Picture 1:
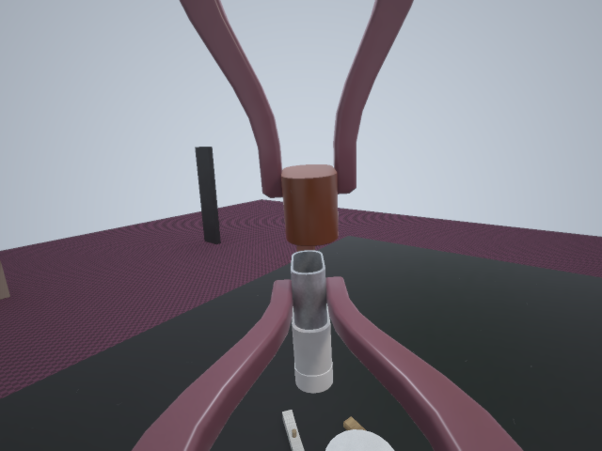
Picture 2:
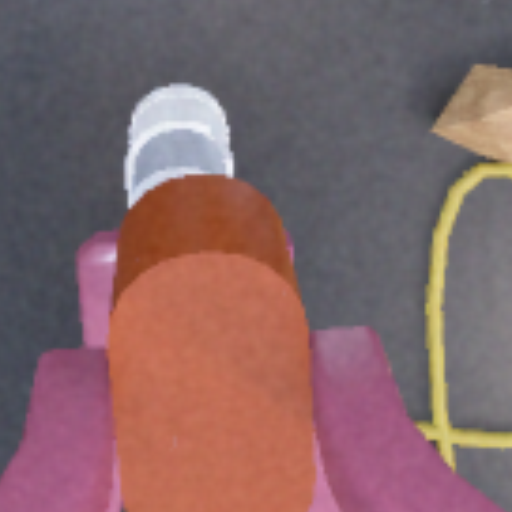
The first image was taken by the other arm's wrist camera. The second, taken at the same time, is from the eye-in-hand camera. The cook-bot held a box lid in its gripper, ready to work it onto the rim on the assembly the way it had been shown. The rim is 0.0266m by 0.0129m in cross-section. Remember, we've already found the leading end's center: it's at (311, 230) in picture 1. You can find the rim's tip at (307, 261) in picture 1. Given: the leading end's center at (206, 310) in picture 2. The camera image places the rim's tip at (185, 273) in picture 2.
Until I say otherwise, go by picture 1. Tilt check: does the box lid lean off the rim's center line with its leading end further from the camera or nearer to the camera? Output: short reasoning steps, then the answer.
If it were straight, the box lid would be seen about 75° from end-on
It's seen about 71° from end-on
Its tail end leans 75 - 71 = 4° nearer to the camera, so its leading end points further from the camera
So: Further

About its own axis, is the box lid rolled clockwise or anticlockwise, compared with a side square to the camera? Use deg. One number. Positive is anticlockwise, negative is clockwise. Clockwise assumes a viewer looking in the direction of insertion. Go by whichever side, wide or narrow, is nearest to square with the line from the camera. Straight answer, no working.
+1
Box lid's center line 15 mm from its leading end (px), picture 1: (309, 192)
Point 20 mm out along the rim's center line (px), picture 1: (304, 211)
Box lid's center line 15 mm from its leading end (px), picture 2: (210, 373)
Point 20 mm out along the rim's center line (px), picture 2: (187, 334)
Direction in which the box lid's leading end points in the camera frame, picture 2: [-0.03, -0.26, 0.96]
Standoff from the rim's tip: 12.5 mm
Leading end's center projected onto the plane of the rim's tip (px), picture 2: (203, 274)
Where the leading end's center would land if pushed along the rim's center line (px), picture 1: (313, 261)

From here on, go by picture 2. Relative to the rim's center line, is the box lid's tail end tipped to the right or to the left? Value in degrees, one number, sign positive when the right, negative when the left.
0

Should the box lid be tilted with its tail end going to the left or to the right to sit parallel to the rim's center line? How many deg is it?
0 degrees
